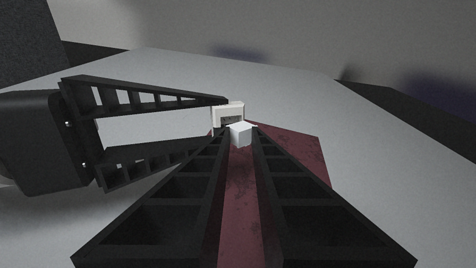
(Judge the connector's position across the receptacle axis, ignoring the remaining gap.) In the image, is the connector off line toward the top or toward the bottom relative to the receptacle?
Toward the bottom
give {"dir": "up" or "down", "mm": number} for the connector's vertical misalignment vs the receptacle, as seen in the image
{"dir": "down", "mm": 3.3}
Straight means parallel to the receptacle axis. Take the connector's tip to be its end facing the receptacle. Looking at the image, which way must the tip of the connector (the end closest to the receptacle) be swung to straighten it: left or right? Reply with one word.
right
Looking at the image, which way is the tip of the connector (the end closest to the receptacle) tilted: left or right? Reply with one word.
left
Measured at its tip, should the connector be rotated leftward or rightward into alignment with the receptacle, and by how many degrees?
Rightward, 23°
